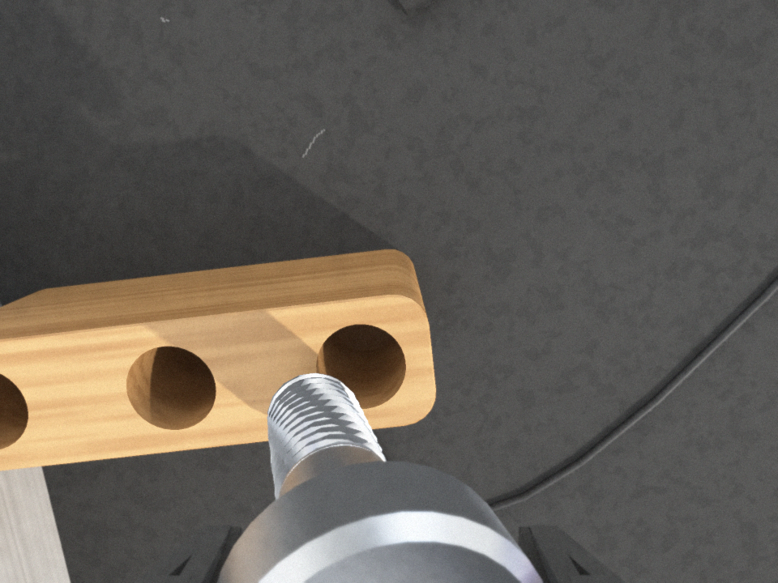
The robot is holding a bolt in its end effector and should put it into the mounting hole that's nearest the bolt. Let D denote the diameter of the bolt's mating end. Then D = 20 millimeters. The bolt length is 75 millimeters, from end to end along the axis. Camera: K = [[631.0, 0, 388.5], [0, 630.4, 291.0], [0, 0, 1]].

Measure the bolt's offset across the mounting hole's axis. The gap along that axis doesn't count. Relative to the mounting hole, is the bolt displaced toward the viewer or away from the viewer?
Away from the viewer

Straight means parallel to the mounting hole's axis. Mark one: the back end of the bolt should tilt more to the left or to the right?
left

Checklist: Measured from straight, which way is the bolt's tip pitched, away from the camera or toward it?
The tip is pitched 3.9° away from the camera.

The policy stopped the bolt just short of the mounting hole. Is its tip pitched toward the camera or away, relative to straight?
Its tip is pitched away from the camera.

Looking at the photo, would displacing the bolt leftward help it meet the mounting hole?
No

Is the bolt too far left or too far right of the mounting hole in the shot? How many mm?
Left, 9 mm

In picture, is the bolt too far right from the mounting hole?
No
